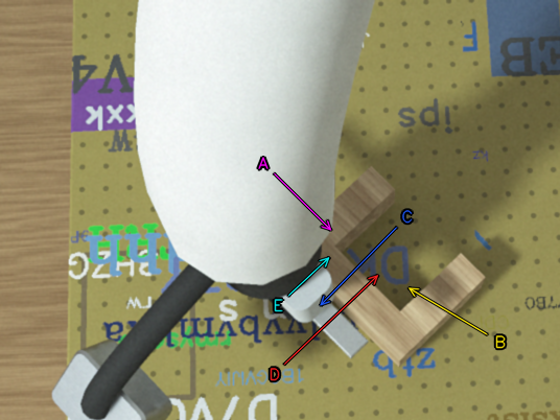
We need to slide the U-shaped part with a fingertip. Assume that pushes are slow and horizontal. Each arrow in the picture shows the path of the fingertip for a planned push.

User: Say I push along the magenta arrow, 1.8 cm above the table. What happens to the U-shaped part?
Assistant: It slides along with almost no turn.
